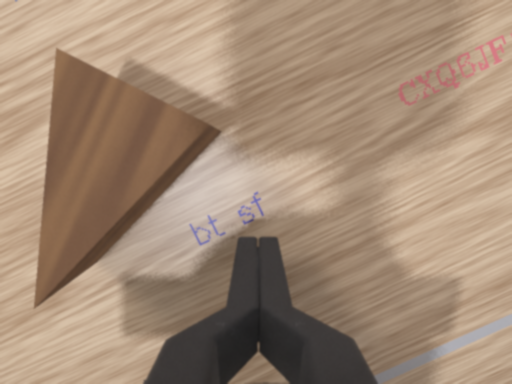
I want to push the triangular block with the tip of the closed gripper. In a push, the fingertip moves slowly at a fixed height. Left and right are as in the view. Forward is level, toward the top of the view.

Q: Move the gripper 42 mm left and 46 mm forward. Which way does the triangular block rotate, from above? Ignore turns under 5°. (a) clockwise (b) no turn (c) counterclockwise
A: c
